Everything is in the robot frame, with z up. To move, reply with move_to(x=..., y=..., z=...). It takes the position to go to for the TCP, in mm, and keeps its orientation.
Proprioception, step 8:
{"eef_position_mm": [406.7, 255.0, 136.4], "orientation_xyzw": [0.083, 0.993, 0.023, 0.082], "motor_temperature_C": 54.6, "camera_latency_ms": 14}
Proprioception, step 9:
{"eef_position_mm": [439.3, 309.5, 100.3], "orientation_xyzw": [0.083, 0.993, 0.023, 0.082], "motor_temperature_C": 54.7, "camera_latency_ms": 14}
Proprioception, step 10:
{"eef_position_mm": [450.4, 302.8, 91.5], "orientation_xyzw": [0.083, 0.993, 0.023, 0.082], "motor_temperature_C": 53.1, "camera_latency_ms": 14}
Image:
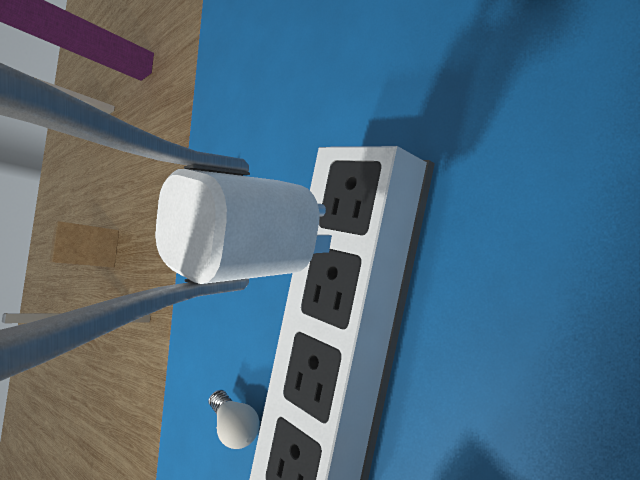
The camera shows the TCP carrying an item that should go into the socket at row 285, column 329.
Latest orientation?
[0.083, 0.993, 0.023, 0.082]
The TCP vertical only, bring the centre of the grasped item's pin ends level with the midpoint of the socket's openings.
move_to(x=450.4, y=302.8, z=63.8)
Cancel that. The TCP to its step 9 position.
move_to(x=439.3, y=309.5, z=100.3)
